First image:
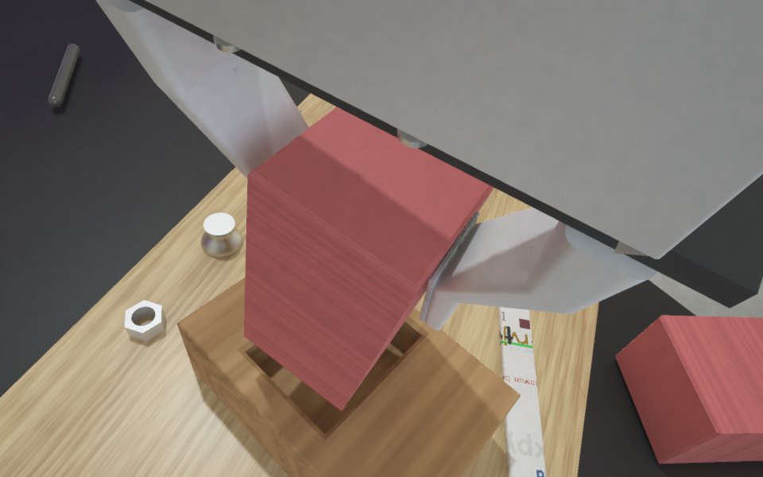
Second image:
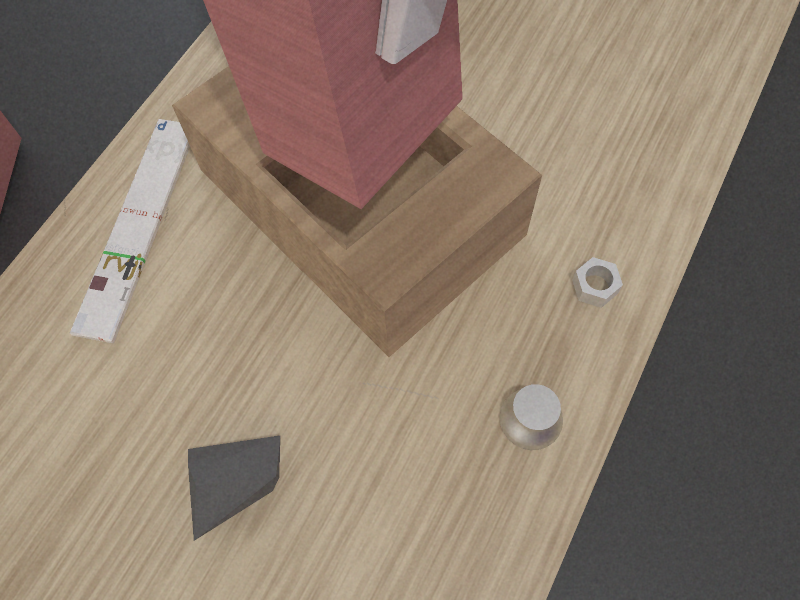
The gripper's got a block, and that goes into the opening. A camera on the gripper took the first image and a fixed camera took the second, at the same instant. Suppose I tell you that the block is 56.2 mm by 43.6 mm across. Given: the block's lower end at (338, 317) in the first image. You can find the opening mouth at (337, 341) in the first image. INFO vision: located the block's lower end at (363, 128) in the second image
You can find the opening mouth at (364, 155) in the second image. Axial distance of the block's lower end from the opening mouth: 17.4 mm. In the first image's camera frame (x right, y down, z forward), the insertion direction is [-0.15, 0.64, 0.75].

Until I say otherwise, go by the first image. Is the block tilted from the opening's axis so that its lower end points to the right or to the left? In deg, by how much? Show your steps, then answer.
Lower end at (338, 317)
50 mm back along its center line: (365, 246)
If it were straight, that would be at (350, 233)
The difference has a component of 16.5 px to the right
At about 3.28 px/mm, that's 16.5 / 3.28 = 5.0 mm
Its rear end leans asin(5.0 / 50) = 6° that way, so its lower end points to the left
=> Left, 6°
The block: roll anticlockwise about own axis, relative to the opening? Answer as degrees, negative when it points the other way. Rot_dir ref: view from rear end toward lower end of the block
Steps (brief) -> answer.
Across its lower end, its midline runs from (295, 286) to (381, 349)
Matched to the opening, that would run from (301, 280) to (376, 356)
So it's rolled about 9° anticlockwise
=> 9
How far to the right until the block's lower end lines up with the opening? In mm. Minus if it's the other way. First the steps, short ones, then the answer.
Lower end at (338, 317), opening at (337, 341)
Gap along the axis ≈ 17.4 mm
Pushed straight in, it lands at (334, 339)
Its miss has a component of 2.9 px to the left
Scale that way ≈ 2.42 px/mm
Offset = 2.9 / 2.42 = 1.2 mm
=> 1.2
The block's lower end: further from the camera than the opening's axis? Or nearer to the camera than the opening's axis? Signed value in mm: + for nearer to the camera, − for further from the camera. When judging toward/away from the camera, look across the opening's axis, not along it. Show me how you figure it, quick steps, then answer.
The first image: lower end at (338, 317), opening at (337, 341)
The second image: lower end at (363, 128), opening at (364, 155)
Let g be the gap along the axis, d the offset away from the first image's camera, and s the offset to the right in the first image
s ≈ -1.2 mm
In the first image it looks 8.9 mm out along the axis: 0.47 g + 0.88 d + 0.01 s = 8.9
In the second image it looks 9.2 mm out along the axis: 0.58 g - 0.78 d + 0.22 s = 9.2
Solving: g = 17.4 mm, d = 0.8 mm
=> -0.8
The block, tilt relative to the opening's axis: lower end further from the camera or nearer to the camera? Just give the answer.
Further
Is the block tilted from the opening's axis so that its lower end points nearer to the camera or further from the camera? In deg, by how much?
Further, 5°
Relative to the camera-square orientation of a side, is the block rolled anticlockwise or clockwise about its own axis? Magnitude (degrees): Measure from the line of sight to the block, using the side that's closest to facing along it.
Clockwise, 17°
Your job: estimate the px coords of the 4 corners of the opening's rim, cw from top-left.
(244, 349), (347, 269), (422, 333), (325, 432)
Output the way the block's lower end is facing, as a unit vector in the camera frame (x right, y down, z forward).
[-0.24, 0.56, 0.79]
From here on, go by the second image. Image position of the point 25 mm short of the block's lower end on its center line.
(352, 73)
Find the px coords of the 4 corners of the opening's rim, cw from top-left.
(263, 164), (380, 76), (464, 146), (346, 243)
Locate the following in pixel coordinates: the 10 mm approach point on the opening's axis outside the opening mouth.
(362, 138)
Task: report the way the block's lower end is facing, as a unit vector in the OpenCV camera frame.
[0.11, 0.50, 0.86]
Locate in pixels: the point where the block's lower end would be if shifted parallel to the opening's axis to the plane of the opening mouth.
(366, 157)
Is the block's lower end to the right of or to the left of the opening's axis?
Right
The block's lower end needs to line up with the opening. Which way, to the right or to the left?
Left
